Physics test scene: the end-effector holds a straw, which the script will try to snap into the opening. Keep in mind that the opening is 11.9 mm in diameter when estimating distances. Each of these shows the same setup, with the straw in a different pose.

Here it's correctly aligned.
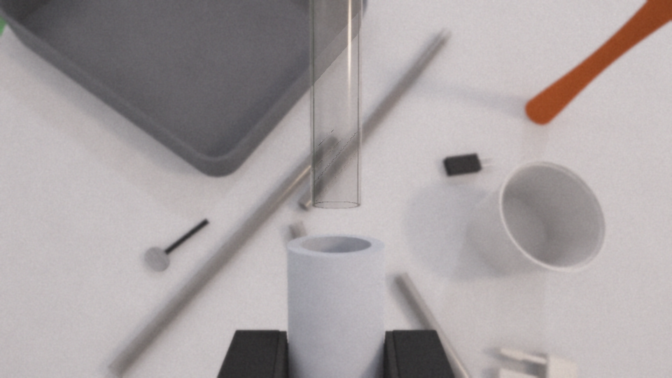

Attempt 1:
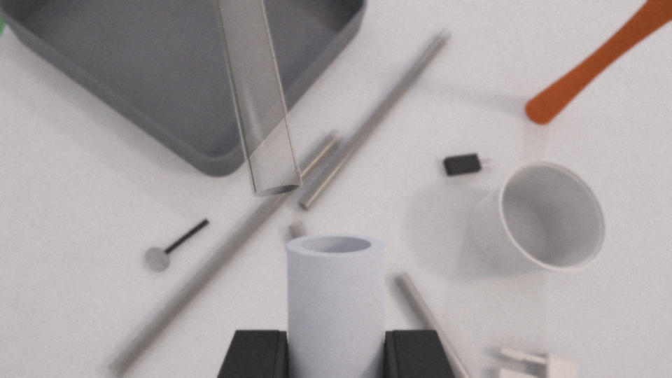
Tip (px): [277, 190]
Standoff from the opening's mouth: 9.1 mm

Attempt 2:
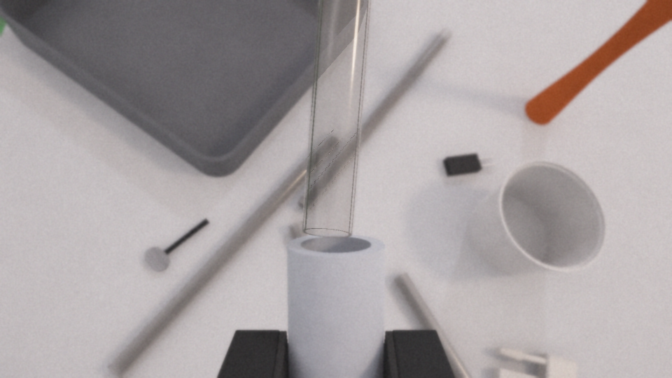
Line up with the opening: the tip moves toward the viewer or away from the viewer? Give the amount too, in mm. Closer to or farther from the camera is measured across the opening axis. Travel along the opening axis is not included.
Away, 0.9 mm
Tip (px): [326, 232]
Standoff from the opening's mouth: 2.1 mm

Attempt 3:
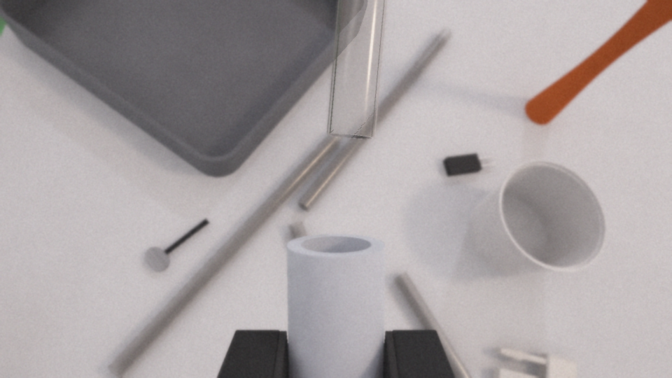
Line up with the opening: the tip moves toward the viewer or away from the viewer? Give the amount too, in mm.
Toward, 4.0 mm
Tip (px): [350, 136]
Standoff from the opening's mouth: 18.0 mm

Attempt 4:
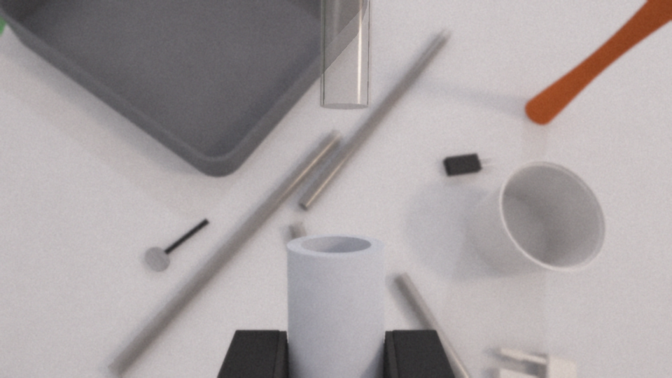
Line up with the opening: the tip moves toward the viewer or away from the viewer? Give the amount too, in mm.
Toward, 1.0 mm
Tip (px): [345, 106]
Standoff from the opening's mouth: 22.9 mm

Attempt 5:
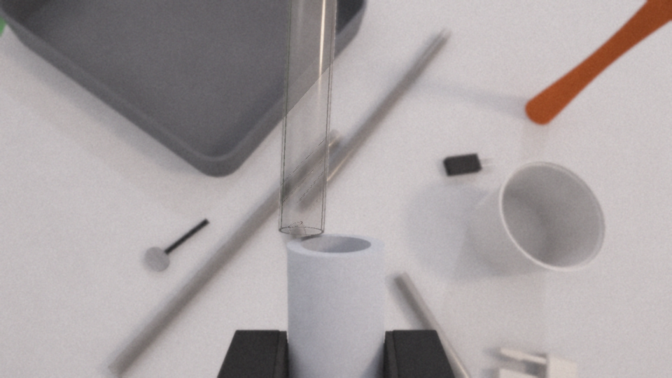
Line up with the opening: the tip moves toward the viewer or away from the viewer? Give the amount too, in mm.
Toward, 5.7 mm
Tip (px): [301, 230]
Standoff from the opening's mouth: 1.1 mm

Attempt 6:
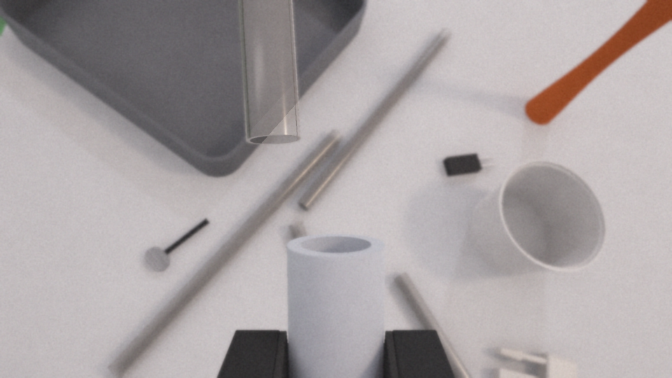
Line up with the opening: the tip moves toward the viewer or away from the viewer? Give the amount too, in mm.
Away, 3.3 mm
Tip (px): [273, 139]
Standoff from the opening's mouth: 17.4 mm

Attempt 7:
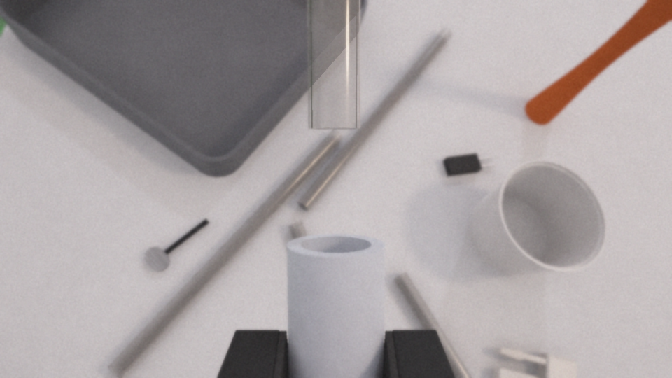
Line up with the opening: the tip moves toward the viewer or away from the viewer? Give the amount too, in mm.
Away, 0.1 mm
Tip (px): [334, 128]
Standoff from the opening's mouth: 19.2 mm
